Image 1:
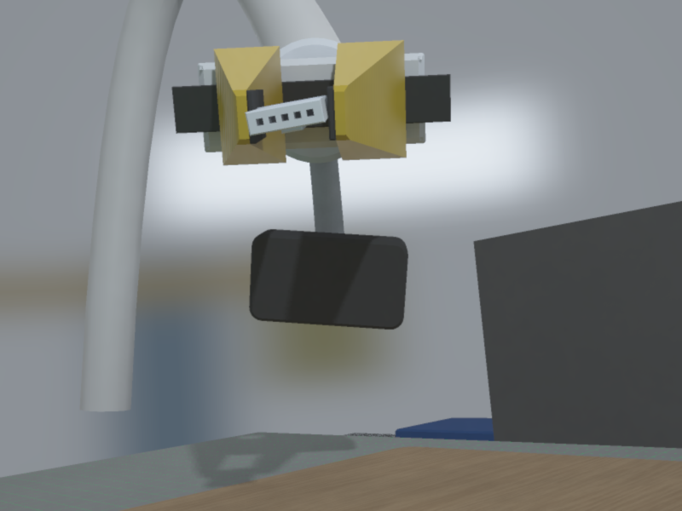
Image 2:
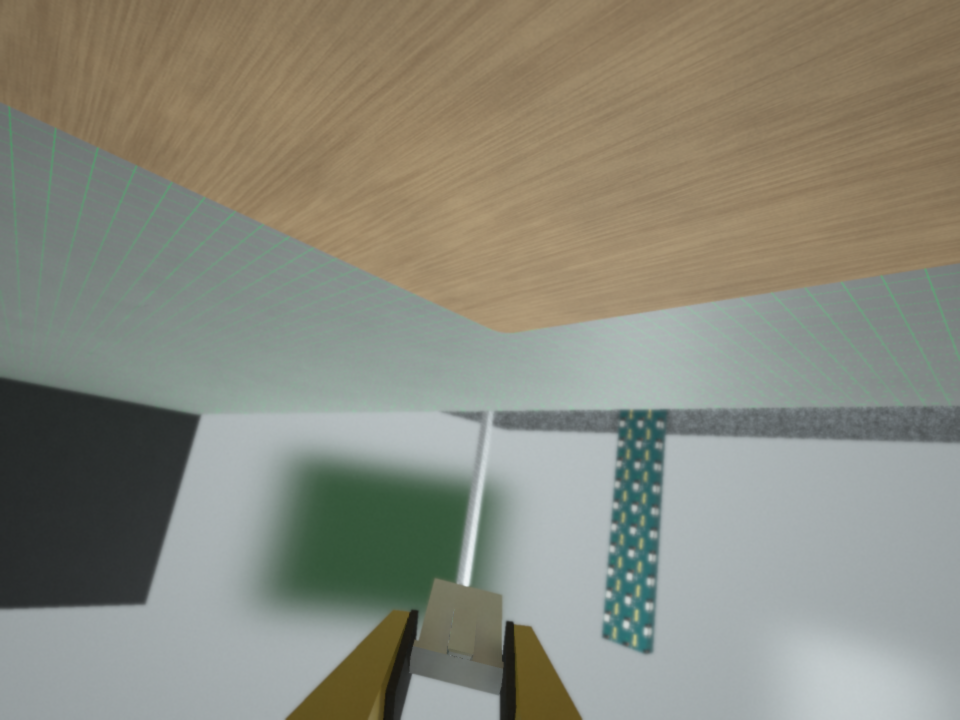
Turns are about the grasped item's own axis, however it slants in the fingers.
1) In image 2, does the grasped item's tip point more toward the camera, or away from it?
away
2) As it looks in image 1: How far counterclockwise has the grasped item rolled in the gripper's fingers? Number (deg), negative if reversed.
8
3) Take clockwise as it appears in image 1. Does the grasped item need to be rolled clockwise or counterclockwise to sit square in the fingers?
clockwise
